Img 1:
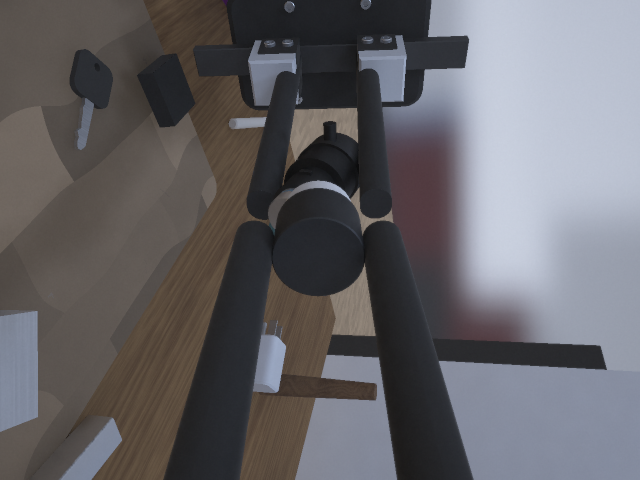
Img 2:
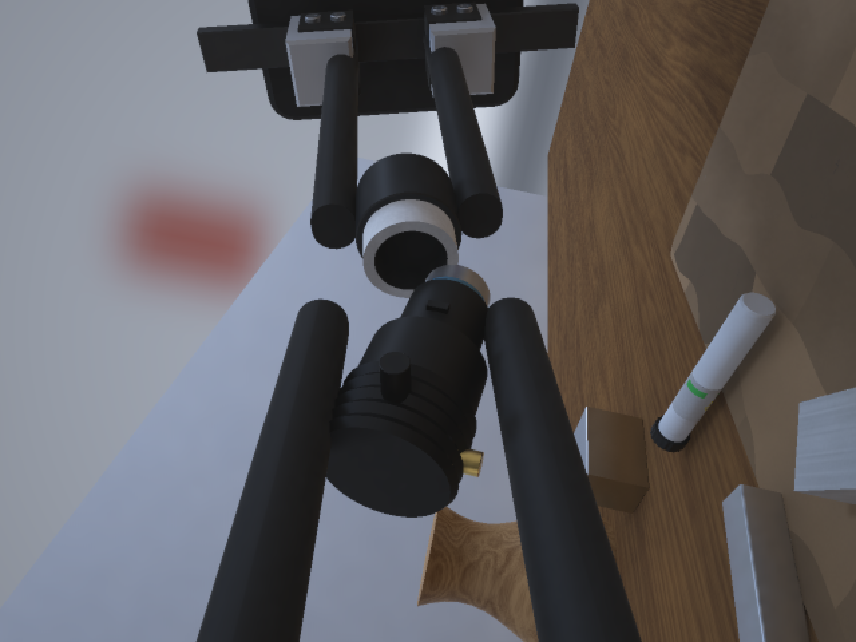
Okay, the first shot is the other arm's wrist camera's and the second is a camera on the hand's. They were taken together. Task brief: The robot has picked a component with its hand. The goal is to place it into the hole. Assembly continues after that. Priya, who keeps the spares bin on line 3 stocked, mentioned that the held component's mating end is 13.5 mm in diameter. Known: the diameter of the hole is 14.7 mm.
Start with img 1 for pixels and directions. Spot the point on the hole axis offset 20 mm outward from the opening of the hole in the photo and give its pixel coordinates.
[318, 183]

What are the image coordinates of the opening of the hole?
[318, 212]

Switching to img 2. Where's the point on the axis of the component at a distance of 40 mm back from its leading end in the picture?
[392, 448]

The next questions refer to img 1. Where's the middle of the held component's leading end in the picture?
[288, 218]

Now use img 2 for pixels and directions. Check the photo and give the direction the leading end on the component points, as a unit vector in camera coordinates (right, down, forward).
[0.29, -0.65, 0.71]

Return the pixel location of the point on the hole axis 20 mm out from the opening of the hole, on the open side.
[417, 330]

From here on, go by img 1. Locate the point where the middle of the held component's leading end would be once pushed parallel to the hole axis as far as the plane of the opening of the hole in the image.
[287, 226]

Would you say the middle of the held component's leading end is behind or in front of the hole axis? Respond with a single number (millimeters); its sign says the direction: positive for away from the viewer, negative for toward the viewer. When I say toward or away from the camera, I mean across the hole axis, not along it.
+5.0

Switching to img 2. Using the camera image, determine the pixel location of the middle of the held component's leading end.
[457, 290]

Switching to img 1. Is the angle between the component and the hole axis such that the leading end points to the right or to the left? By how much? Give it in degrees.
left, 21°

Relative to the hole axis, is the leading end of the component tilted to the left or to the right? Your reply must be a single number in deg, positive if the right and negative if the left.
-21

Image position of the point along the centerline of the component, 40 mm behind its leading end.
[333, 167]

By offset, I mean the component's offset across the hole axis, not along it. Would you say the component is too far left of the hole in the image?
Yes

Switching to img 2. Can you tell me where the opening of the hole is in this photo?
[411, 261]

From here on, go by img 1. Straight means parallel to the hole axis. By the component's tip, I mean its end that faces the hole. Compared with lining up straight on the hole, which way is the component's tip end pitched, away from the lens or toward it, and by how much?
Away from the lens, 3°

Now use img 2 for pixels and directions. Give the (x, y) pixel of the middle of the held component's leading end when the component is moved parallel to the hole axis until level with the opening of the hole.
[455, 275]
